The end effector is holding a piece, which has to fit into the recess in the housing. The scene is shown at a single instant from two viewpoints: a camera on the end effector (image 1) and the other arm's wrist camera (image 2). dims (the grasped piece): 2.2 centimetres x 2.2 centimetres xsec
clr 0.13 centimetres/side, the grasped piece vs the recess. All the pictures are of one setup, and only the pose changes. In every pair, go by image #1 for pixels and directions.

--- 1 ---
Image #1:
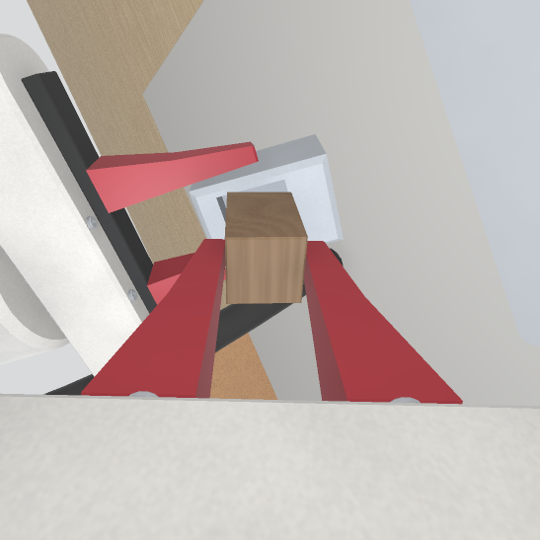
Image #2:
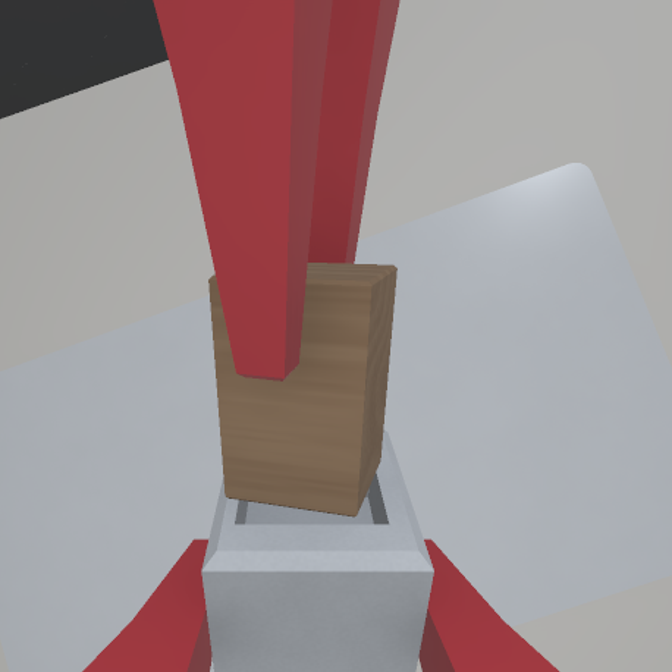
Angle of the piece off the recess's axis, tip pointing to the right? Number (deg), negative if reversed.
-3
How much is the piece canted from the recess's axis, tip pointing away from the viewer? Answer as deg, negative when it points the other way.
1
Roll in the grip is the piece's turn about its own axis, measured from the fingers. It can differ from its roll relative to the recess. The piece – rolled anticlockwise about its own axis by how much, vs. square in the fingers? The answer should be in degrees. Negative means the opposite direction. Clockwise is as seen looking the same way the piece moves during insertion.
0
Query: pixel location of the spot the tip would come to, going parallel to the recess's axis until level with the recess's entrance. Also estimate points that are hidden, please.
(258, 218)
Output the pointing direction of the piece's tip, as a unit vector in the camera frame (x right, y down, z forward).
[-0.04, -0.47, 0.88]
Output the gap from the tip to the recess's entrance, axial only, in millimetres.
1.4 mm

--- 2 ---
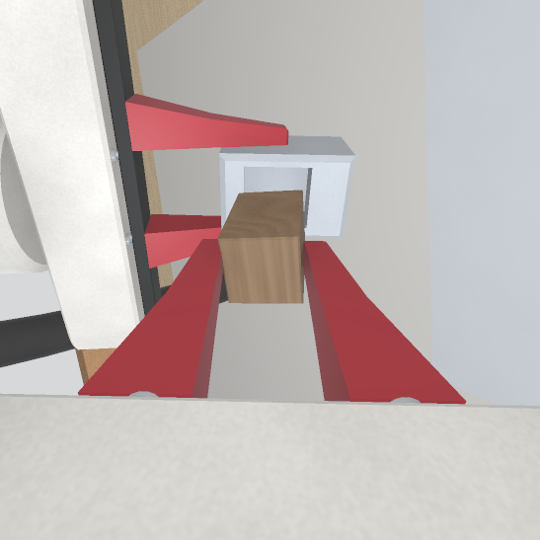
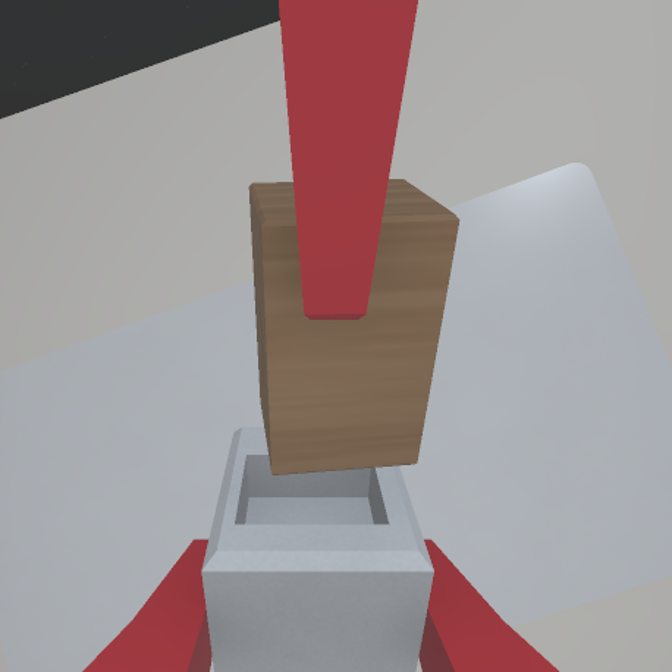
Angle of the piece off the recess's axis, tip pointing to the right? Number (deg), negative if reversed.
7
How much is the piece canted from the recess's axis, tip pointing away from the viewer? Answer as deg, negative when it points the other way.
1
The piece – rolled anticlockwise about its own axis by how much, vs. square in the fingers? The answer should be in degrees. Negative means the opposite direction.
7
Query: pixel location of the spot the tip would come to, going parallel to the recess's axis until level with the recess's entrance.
(272, 206)
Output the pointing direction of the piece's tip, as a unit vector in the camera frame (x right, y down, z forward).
[0.15, -0.48, 0.87]
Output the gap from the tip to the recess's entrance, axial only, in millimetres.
11.0 mm
